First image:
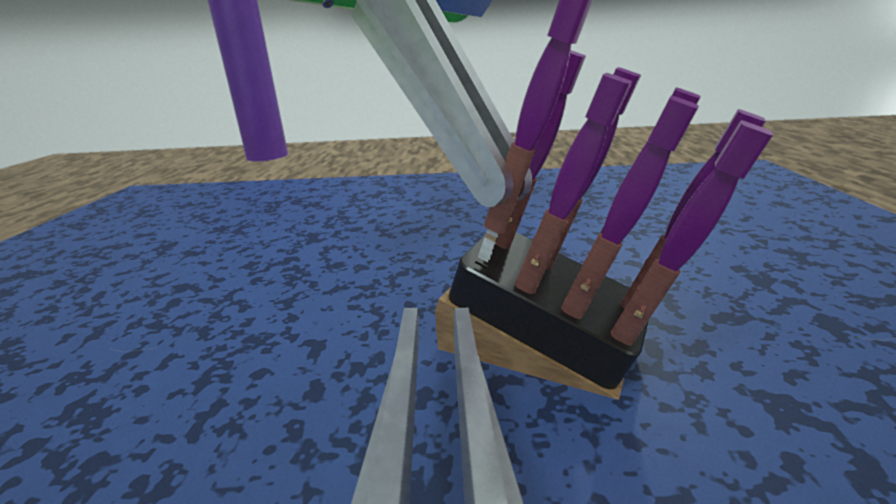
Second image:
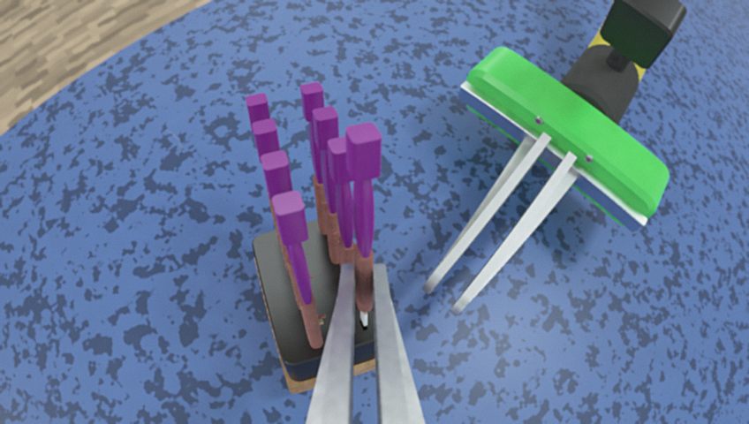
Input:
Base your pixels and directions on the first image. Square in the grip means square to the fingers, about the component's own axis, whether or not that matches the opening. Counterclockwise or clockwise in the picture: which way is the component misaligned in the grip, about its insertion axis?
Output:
counterclockwise

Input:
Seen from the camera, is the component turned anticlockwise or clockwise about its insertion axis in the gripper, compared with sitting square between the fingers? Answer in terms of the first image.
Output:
Anticlockwise

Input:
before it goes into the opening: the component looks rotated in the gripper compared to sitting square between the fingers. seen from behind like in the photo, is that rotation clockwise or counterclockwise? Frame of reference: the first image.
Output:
counterclockwise
